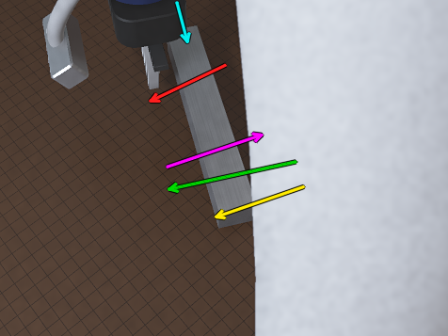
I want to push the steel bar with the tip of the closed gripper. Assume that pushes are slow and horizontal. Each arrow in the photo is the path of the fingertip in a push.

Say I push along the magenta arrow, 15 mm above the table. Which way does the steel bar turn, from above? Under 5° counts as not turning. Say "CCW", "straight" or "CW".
CCW
